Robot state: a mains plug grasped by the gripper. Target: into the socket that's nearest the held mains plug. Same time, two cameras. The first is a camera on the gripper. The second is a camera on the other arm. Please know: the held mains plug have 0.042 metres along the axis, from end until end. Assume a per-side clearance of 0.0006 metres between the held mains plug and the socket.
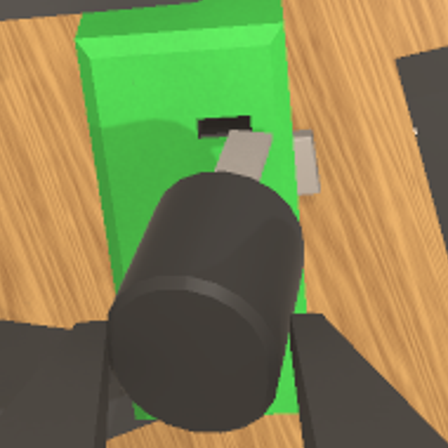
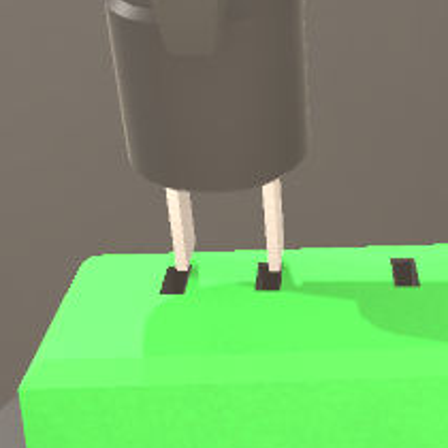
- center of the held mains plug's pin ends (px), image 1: (252, 170)
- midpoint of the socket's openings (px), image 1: (228, 162)
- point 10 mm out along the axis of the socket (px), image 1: (227, 200)
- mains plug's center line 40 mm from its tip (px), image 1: (192, 352)
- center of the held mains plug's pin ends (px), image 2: (231, 258)
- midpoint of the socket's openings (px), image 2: (222, 277)
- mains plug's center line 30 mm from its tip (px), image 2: (212, 67)
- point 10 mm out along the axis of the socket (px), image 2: (217, 210)
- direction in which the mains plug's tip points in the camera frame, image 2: [0.04, 0.88, 0.47]
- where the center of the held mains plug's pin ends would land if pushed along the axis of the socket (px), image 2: (232, 265)
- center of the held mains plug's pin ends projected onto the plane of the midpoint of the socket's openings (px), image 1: (252, 166)
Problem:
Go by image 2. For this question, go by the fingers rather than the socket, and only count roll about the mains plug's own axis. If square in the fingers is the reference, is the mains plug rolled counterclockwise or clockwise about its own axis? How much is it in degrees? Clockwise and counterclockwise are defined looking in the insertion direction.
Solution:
counterclockwise, 0.1°
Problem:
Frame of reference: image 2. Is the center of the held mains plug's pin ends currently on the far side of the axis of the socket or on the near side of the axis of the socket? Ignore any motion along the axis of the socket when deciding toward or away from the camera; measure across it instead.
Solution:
far side
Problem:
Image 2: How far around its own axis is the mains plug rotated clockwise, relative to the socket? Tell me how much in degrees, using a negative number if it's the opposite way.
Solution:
3.8
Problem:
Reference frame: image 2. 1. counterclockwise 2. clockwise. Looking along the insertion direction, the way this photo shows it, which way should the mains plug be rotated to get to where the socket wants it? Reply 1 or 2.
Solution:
1
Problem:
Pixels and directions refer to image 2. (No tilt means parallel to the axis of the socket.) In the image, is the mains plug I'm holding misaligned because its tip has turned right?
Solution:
Yes
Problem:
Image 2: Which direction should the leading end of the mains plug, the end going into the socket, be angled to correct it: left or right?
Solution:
left
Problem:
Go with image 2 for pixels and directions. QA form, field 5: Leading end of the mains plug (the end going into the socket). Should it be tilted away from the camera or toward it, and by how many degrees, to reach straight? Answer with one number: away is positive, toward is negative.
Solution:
-11.2°
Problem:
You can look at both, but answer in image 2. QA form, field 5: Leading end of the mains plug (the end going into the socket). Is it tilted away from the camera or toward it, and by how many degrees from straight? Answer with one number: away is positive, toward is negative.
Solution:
11.2°
